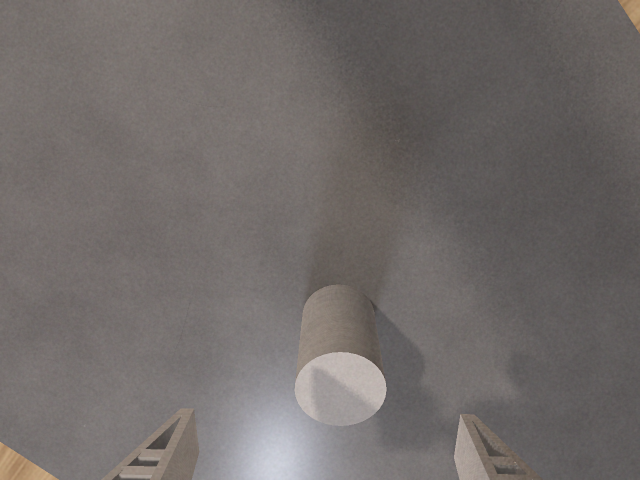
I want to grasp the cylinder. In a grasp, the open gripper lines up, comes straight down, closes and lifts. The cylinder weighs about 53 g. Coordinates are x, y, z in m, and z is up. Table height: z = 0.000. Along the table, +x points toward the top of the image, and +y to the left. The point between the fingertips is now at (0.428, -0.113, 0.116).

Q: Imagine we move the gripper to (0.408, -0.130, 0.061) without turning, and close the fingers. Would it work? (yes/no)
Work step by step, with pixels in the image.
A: Open fingertips: (286, 361) and (460, 364)
Their height above the table: 0.061 m
Way in: clear.
Between the pads: nothing. They close 0.005 m short of it.
Answer: no
